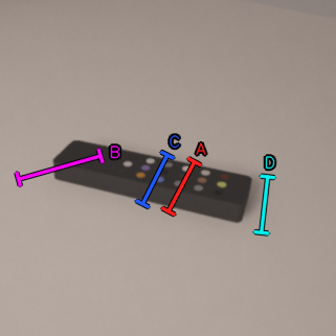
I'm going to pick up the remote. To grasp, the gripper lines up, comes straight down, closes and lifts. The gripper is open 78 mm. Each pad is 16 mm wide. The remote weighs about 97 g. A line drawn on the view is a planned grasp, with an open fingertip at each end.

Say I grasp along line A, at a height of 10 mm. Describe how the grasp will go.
It's held firmly, and lifts cleanly.
